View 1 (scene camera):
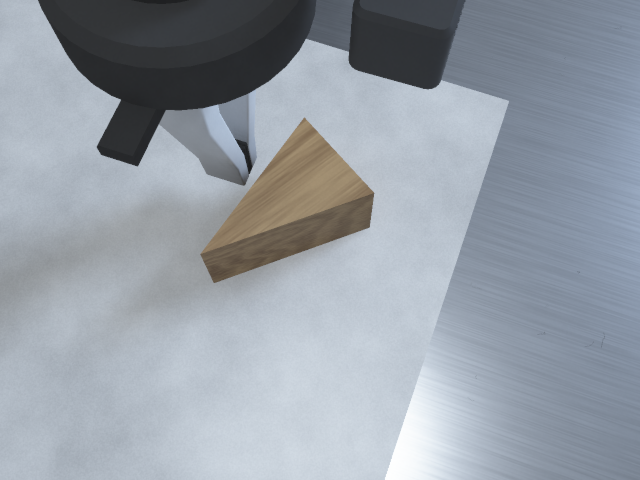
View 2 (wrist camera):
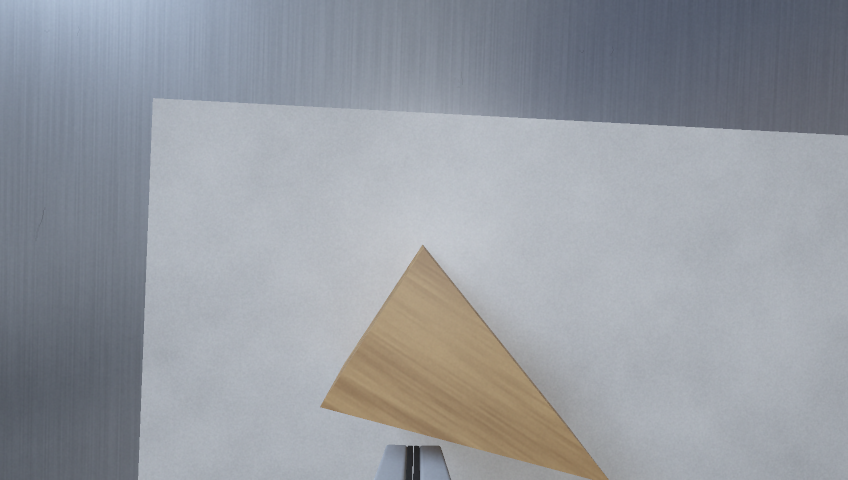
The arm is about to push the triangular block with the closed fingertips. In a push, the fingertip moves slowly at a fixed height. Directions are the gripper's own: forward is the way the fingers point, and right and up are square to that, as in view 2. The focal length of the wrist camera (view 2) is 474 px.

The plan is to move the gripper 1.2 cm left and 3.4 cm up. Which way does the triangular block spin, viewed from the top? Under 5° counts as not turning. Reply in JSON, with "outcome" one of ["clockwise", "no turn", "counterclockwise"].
{"outcome": "clockwise"}

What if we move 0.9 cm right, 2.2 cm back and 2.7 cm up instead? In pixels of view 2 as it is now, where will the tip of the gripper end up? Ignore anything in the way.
(450, 418)
